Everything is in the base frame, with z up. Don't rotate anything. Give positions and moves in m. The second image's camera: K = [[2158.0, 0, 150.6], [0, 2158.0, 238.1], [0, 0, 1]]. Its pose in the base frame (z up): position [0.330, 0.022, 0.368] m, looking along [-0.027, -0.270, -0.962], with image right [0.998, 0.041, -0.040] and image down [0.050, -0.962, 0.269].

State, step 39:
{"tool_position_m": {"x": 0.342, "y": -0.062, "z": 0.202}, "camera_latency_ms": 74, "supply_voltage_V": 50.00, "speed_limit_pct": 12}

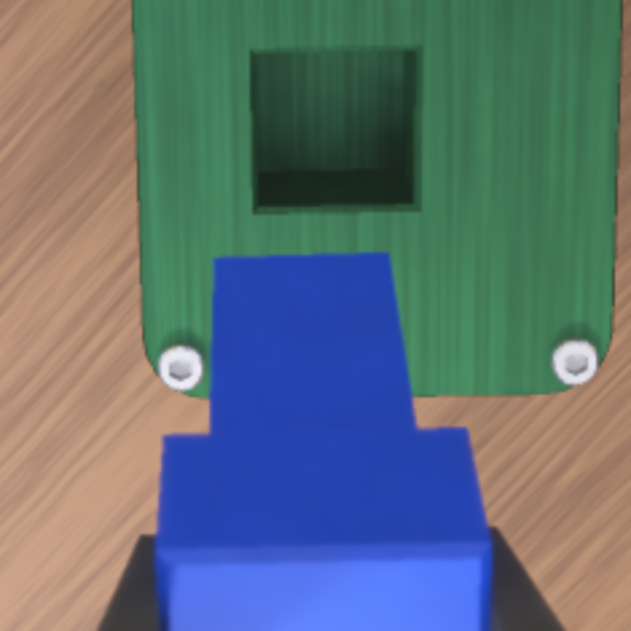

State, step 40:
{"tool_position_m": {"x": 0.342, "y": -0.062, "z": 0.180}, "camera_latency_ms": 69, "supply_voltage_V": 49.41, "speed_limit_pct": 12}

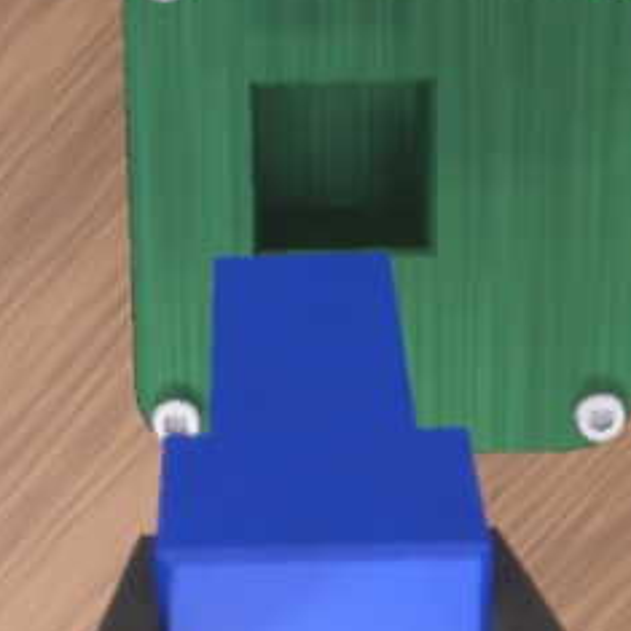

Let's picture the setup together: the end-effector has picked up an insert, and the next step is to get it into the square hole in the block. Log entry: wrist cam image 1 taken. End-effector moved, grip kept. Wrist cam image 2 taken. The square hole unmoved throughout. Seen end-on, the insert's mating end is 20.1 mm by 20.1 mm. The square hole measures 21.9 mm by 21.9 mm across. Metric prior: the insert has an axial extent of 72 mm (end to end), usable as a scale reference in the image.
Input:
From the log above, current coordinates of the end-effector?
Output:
{"x": 0.342, "y": -0.062, "z": 0.180}
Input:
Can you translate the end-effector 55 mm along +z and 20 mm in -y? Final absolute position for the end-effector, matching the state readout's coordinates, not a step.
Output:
{"x": 0.342, "y": -0.082, "z": 0.235}
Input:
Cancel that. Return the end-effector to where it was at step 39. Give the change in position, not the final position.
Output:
{"x": 0.000, "y": 0.000, "z": 0.022}
